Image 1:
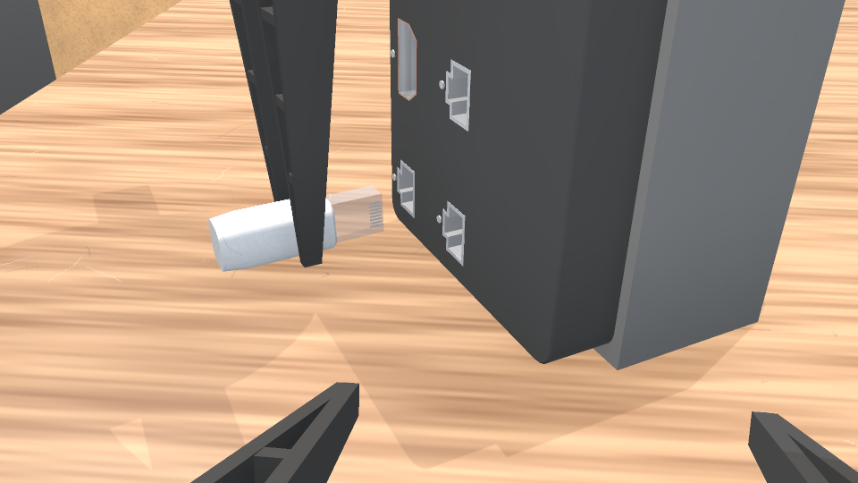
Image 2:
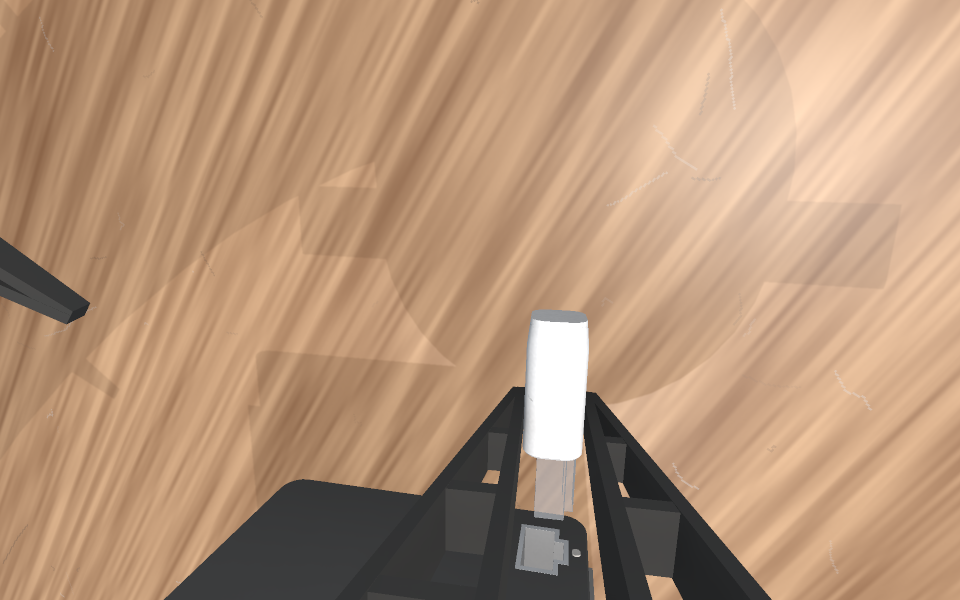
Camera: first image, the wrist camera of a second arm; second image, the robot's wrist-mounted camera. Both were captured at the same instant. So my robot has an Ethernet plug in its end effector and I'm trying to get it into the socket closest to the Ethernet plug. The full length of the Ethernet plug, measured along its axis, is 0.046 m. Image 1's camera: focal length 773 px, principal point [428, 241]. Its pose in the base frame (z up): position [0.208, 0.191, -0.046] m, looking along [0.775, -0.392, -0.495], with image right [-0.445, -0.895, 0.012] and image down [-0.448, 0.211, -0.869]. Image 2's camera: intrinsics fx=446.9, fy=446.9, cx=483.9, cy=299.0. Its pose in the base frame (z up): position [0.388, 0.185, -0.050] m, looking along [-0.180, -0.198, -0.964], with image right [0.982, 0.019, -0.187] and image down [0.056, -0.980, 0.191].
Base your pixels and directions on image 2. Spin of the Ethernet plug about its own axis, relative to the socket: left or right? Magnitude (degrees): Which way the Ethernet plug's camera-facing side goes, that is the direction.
3 deg right
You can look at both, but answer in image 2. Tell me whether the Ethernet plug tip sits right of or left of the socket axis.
Right
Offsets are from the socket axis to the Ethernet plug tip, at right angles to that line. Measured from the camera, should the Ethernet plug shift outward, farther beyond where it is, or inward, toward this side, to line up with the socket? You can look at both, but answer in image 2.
Inward
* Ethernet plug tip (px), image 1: [378, 208]
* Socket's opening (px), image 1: [407, 188]
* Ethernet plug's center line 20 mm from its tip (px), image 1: [310, 223]
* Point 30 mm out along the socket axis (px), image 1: [305, 209]
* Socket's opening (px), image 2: [538, 547]
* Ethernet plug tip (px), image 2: [548, 503]
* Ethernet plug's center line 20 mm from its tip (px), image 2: [552, 425]
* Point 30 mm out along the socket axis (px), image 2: [544, 428]
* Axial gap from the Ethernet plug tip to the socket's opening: 8 mm
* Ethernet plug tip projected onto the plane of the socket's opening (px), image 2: [547, 533]
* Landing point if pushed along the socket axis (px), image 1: [405, 202]
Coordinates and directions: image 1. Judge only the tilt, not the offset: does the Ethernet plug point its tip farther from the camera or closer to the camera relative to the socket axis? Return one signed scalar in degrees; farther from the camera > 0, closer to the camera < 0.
-1
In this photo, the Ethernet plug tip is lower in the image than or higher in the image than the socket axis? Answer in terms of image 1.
Lower
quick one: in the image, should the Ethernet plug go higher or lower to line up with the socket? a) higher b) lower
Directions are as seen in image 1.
a
